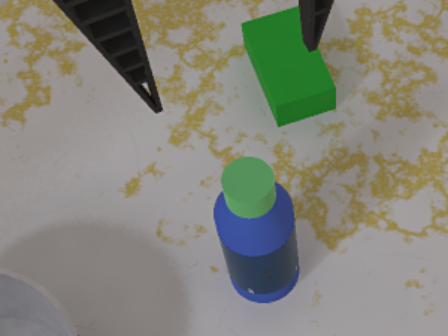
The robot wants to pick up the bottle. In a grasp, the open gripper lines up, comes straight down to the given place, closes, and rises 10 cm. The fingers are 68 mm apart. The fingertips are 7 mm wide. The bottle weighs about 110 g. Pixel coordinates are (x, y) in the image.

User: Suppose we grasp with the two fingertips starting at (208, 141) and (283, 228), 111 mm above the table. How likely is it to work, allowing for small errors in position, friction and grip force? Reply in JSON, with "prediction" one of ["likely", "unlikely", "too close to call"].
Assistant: {"prediction": "likely"}
